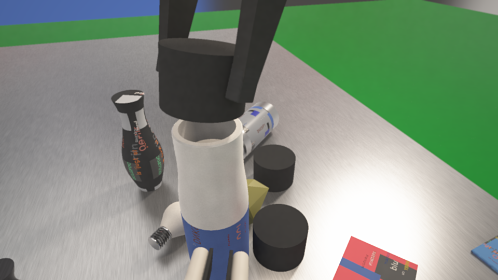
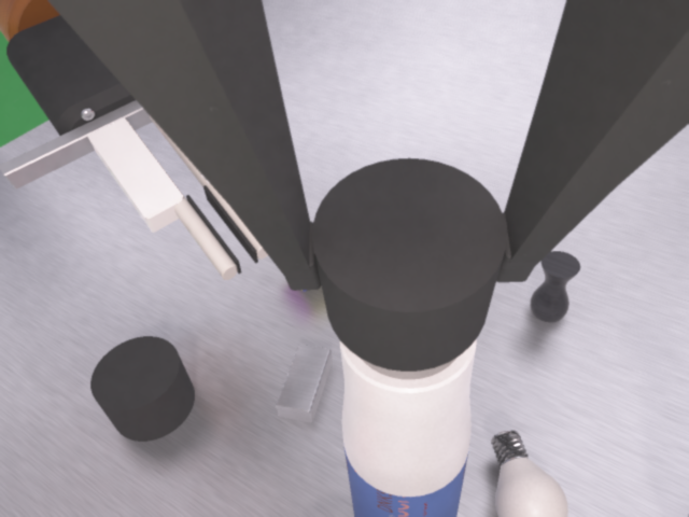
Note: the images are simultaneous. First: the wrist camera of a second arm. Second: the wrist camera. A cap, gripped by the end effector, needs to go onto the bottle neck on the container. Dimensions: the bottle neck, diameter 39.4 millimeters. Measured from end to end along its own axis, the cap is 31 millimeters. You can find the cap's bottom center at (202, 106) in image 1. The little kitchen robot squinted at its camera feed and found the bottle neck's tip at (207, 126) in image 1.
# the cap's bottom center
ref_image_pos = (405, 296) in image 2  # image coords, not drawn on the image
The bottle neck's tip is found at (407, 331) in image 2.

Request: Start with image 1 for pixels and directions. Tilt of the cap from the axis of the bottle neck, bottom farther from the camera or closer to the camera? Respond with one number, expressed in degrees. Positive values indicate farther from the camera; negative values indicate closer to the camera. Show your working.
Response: If it were straight, the cap would be seen about 63° from end-on
It's seen about 70° from end-on
Its top leans 70 - 63 = 7° farther from the camera, so its bottom points closer to the camera
Final answer: -7

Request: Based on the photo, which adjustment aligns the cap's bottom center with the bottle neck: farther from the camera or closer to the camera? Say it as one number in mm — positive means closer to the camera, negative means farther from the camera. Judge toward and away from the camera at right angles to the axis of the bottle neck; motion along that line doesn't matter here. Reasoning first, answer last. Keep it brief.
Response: Image 1: bottom at (202, 106), bottle neck at (207, 126)
Image 2: bottom at (405, 296), bottle neck at (407, 331)
Let g be the gap along the axis, d the offset away from image 1's camera, and s the offset to the right in image 1
s ≈ -1.2 mm
In image 1 it looks 10.6 mm out along the axis: 0.86 g + 0.51 d = 10.6
In image 2 it looks 9.6 mm out along the axis: 0.61 g - 0.46 d - 0.64 s = 9.6
Solving: g = 13.3 mm, d = -1.6 mm
Final answer: -1.6

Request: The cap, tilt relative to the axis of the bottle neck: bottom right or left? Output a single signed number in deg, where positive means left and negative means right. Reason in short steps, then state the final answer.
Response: Bottom at (202, 106)
30 mm back along its center line: (206, 47)
If it were straight, that would be at (197, 49)
The difference has a component of 9.1 px right
At about 2.13 px/mm, that's 9.1 / 2.13 = 4.3 mm
Its top leans asin(4.3 / 30) = 8° that way, so its bottom points left
Final answer: 8
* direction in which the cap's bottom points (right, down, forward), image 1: [-0.11, 0.89, 0.44]
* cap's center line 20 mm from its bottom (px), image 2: (407, 254)
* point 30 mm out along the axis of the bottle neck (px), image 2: (408, 257)
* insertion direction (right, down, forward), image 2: [0.07, 0.71, 0.70]
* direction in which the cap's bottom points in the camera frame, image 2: [0.07, 0.57, 0.82]
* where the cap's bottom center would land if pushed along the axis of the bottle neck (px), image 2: (405, 326)
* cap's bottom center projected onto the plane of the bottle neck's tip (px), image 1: (205, 128)

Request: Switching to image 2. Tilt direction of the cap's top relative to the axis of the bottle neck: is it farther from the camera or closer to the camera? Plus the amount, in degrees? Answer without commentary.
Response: 11° closer

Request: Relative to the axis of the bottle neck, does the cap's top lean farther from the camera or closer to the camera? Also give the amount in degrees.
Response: 11° closer
